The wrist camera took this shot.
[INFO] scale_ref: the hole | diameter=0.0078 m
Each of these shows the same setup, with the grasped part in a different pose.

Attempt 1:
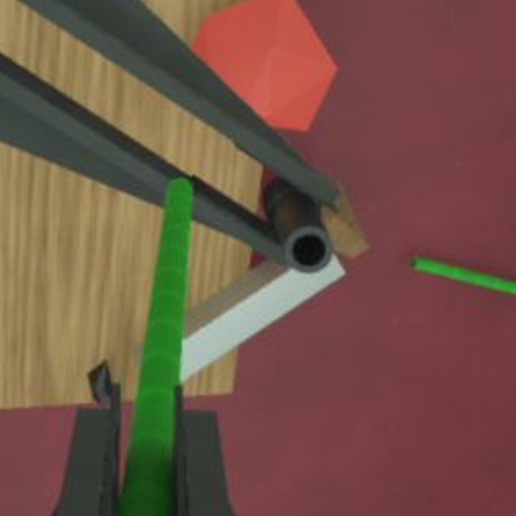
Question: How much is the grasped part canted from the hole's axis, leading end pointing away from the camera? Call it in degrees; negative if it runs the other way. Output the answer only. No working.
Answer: 1
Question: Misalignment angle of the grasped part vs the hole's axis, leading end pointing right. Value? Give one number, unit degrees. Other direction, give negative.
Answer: 2
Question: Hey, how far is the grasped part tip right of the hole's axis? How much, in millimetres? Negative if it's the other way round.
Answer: -25.2
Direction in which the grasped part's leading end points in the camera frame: [0.06, -0.25, 0.97]
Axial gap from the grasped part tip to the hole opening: 2.7 mm

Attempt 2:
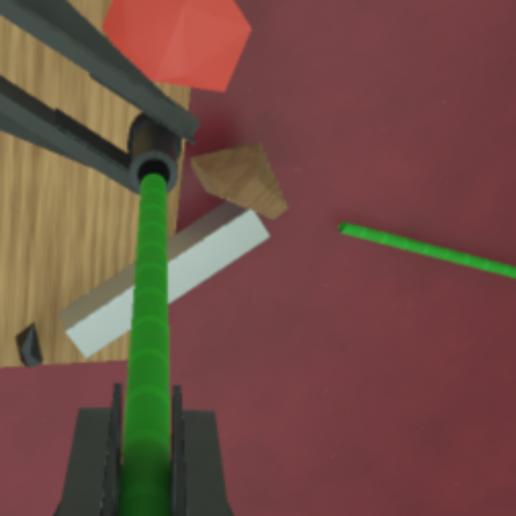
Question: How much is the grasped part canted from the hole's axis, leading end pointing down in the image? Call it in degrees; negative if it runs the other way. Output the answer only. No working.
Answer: 0
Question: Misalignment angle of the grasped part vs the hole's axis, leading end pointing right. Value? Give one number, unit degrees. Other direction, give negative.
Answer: 0
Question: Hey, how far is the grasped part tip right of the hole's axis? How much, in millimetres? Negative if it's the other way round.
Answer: 0.0
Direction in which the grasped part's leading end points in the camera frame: [0.01, -0.26, 0.97]
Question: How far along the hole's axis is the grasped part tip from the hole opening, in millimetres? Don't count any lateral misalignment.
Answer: Can't tell exactly from nearly end-on: about 0 to 26 mm. A look from the side would help.

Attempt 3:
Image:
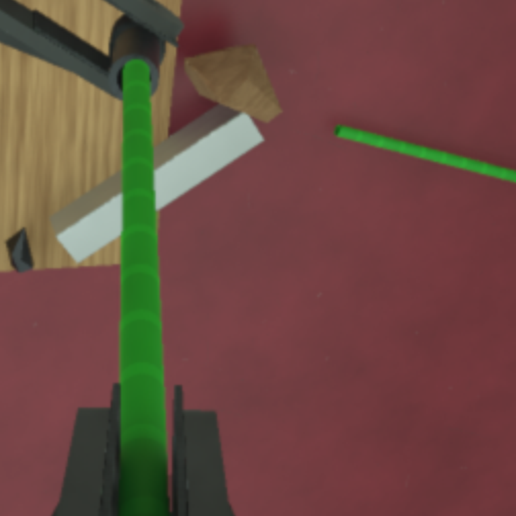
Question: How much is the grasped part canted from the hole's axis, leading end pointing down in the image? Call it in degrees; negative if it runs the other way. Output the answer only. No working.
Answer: -6
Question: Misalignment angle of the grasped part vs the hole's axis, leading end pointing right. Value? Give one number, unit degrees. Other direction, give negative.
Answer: -2
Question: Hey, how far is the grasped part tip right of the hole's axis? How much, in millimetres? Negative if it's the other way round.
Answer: 0.7
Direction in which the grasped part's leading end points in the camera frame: [-0.01, -0.44, 0.90]
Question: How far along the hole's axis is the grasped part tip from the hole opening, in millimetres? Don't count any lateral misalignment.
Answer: Can't tell exactly from nearly end-on: about 0 to 23 mm. A look from the side would help.

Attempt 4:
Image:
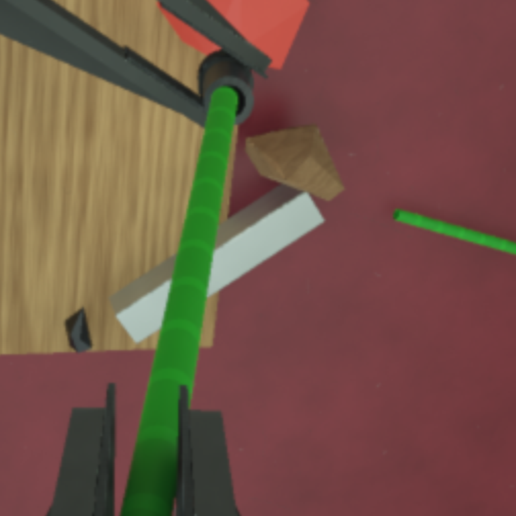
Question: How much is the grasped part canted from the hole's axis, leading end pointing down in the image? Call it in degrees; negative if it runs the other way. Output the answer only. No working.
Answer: -10
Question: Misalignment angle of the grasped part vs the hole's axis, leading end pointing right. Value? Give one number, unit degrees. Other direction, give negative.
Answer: 5
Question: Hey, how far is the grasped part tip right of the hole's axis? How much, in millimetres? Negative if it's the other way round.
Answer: -1.3
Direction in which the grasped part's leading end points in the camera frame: [0.12, -0.40, 0.91]
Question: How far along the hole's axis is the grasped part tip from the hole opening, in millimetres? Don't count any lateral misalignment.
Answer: Can't tell exactly from nearly end-on: about 0 to 26 mm. A look from the side would help.

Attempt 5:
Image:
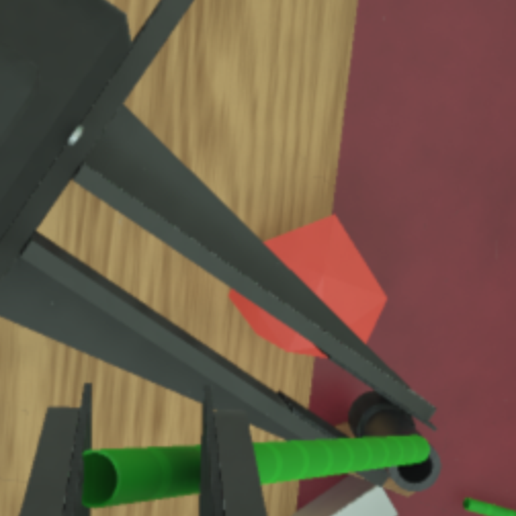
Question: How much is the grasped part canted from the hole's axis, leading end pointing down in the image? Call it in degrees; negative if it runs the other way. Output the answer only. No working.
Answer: 12
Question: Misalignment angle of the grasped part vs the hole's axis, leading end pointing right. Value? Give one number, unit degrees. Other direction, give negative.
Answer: 24
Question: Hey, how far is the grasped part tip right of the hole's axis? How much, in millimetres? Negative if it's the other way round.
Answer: -0.1
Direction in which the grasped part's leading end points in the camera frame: [0.41, 0.16, 0.90]
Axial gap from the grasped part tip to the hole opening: 1.5 mm
